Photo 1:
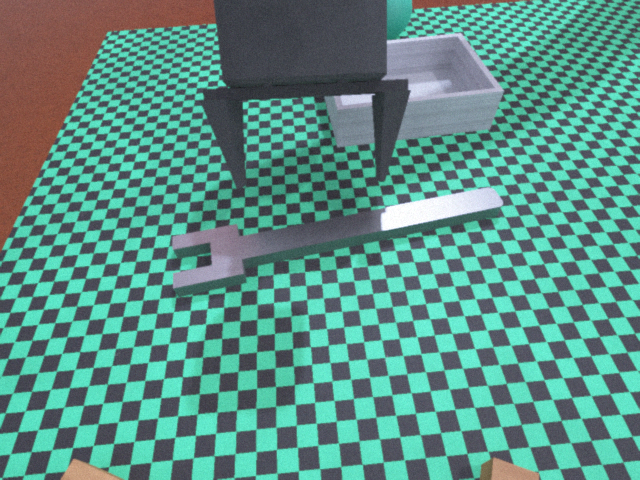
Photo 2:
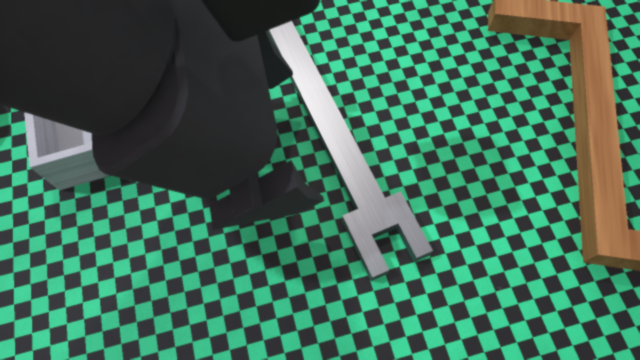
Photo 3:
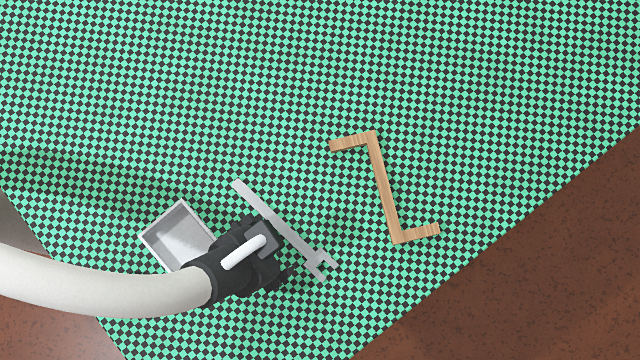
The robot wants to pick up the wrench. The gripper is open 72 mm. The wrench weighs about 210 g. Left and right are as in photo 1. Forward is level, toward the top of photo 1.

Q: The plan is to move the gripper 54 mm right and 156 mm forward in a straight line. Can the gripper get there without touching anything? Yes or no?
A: No
